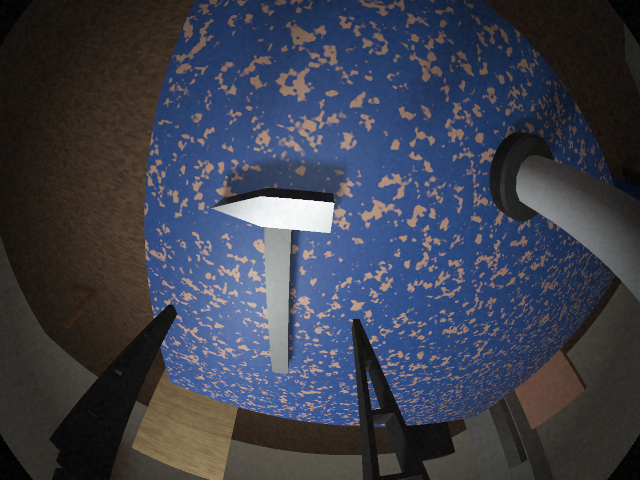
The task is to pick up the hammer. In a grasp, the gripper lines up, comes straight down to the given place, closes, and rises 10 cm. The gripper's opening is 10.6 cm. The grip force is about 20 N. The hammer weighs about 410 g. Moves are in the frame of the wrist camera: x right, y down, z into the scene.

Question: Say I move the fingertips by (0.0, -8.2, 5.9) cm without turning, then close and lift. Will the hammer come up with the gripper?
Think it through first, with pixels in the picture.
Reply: Open fingertips: (214, 192) and (342, 192)
Their height above the table: 0.9 cm
Way in: clear.
The fingers overlap it by 1.5 cm from their tips.
They meet a corner or a slope.
That's too steep for friction to hold.
Answer: No

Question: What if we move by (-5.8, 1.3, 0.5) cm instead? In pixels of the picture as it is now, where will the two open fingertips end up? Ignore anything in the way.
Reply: (124, 314) and (251, 338)

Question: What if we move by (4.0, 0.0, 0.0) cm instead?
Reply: (232, 316) and (420, 319)
